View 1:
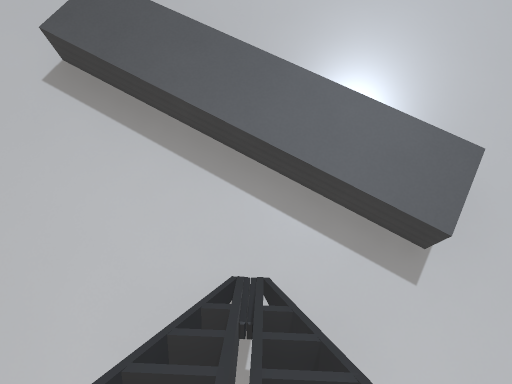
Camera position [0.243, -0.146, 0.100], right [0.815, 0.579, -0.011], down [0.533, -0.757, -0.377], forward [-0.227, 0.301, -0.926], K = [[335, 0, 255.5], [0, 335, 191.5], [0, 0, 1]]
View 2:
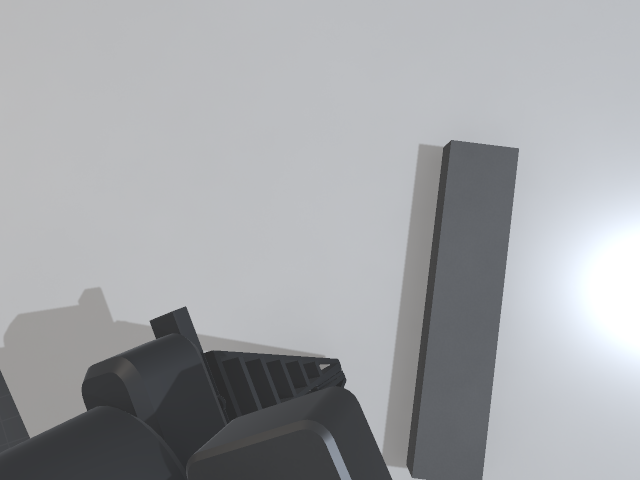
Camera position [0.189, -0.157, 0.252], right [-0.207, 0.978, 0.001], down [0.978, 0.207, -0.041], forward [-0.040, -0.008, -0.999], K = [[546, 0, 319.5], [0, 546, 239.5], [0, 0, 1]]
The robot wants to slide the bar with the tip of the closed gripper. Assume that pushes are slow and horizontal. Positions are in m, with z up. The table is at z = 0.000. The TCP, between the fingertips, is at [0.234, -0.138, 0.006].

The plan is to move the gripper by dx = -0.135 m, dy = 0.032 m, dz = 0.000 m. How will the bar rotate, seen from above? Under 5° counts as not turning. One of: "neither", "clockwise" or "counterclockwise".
neither

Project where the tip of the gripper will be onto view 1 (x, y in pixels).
[19, 10]
